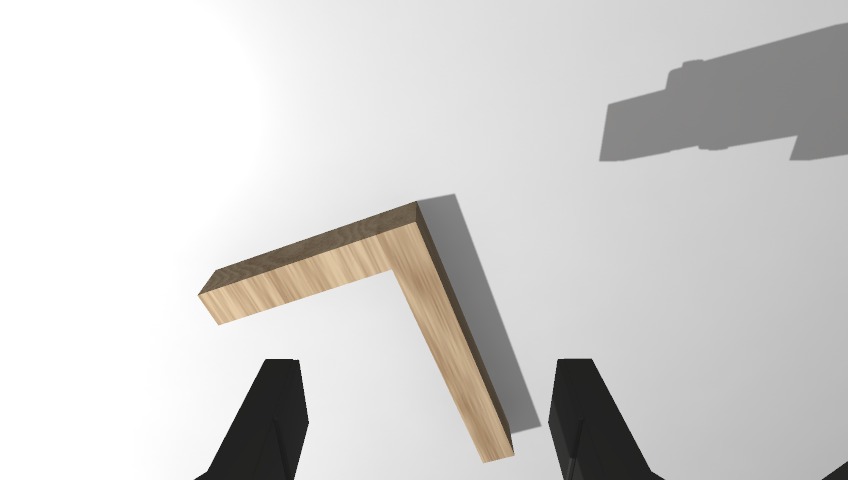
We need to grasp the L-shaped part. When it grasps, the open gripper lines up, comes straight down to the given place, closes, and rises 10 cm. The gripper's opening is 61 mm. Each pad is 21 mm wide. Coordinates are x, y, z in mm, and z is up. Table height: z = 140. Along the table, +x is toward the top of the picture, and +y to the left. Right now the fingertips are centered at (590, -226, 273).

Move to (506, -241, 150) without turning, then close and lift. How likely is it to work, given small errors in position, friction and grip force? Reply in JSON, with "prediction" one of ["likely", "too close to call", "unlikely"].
{"prediction": "likely"}

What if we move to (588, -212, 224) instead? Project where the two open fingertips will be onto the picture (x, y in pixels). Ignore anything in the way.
(296, 289) and (478, 288)

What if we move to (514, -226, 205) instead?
(357, 409) and (497, 408)
